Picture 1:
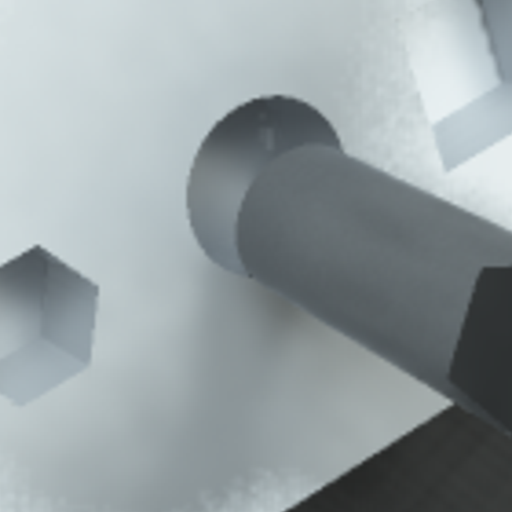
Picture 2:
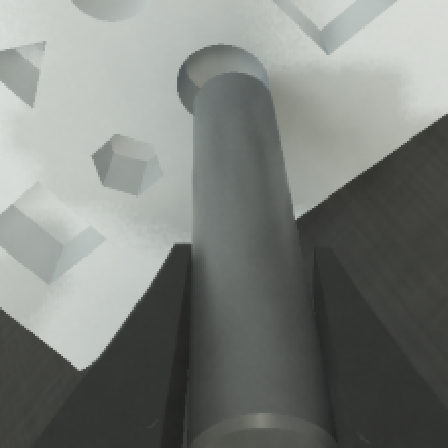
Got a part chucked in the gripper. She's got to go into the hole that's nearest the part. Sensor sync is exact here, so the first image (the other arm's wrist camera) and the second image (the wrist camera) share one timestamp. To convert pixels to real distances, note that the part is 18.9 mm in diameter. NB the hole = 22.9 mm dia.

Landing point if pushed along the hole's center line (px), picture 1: (279, 210)
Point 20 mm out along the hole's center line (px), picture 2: (219, 134)
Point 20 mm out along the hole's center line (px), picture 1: (359, 220)
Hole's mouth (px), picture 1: (268, 187)
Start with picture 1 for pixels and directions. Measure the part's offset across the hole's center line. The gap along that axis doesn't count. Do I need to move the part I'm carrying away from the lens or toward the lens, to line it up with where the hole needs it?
I need to move it toward the lens.
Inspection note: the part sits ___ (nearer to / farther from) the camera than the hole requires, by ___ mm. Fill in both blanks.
Farther from, 3 mm
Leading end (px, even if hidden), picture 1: (297, 216)
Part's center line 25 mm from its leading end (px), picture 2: (239, 181)
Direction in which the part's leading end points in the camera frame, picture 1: [-0.43, -0.34, 0.84]
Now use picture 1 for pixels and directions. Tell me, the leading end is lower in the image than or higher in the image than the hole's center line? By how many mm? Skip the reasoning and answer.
Lower, 2 mm
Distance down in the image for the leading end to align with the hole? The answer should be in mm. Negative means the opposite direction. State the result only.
-2
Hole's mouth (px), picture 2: (222, 86)
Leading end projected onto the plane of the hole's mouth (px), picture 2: (233, 94)
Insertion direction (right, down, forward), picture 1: [-0.40, -0.24, 0.88]
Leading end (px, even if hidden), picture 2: (233, 103)
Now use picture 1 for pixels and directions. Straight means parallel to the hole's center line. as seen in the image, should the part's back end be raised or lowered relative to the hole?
it should be raised.
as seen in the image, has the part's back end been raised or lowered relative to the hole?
it's been lowered.
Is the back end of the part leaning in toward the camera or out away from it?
away
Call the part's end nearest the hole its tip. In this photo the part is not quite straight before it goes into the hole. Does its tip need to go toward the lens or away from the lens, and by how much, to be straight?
Away from the lens, 4°
